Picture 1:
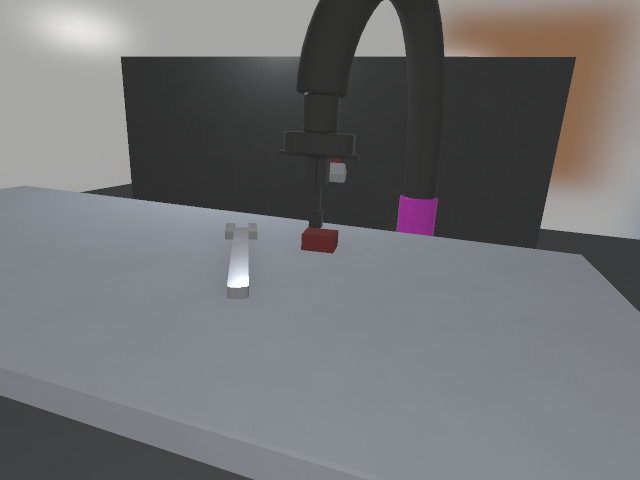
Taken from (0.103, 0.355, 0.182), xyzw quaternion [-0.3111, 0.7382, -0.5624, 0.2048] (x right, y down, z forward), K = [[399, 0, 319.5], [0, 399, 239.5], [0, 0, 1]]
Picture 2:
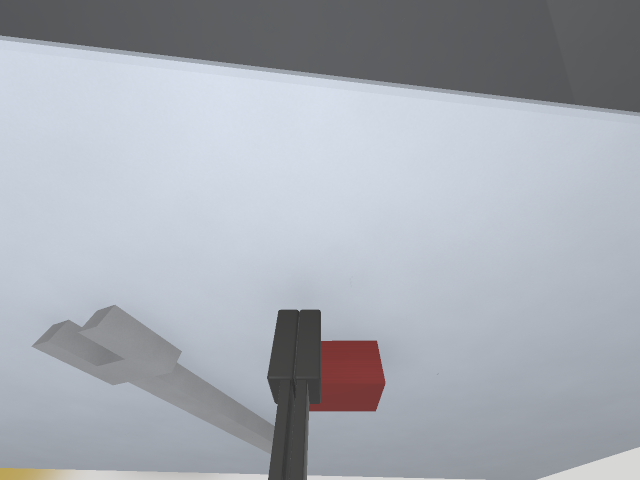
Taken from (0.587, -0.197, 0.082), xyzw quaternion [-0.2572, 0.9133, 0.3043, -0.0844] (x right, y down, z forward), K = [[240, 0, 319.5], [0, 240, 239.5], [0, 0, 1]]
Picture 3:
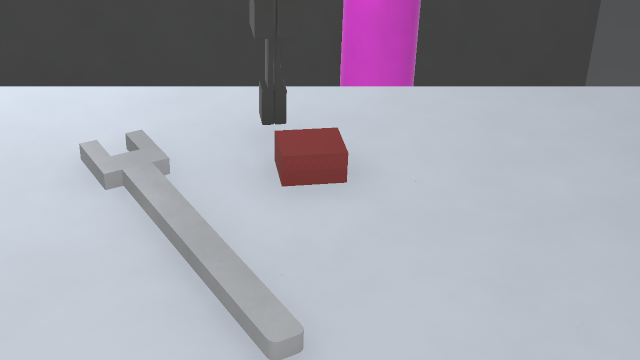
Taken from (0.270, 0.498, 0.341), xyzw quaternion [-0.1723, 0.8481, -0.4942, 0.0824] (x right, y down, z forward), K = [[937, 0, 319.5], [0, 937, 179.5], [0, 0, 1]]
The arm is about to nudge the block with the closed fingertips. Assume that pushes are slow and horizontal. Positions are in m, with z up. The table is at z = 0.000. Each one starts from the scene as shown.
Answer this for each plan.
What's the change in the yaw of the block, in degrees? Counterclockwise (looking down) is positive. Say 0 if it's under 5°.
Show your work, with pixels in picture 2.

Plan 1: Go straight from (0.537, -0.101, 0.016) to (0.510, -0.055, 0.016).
Center of mass: (338, 376)
Path: (305, 334) to (308, 383)
Looking along the push, its line passes 0.019 m right of the center of mass.
Pushing on the right turns it counterclockwise.
Answer: 42

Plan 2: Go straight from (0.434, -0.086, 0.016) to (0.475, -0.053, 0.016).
Center of mass: (338, 376)
Path: (431, 392) to (352, 397)
Looking along the push, its line passes 0.022 m left of the center of mass.
Pushing on the left turns it clockwise.
Answer: -23

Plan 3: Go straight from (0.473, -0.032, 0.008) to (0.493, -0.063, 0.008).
Center of mass: (338, 376)
Path: (335, 394) to (337, 371)
The line of the push goes through the center of mass.
That leaves almost no lever to turn it.
Answer: 0

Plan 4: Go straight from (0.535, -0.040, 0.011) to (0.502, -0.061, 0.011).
Center of mass: (338, 376)
Path: (262, 374) to (324, 374)
The line of the push goes through the center of mass.
That leaves almost no lever to turn it.
Answer: 0

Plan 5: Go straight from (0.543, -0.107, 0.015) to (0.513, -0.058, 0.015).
Center of mass: (338, 376)
Path: (300, 324) to (306, 379)
Looking along the push, its line passes 0.020 m right of the center of mass.
Pushing on the right turns it counterclockwise.
Answer: 37

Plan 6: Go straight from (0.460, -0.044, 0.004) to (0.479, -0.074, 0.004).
Center of mass: (338, 376)
Path: (358, 387) to (363, 364)
Looking along the push, its line passes 0.017 m right of the center of mass.
Pushing on the right turns it counterclockwise.
Answer: 35
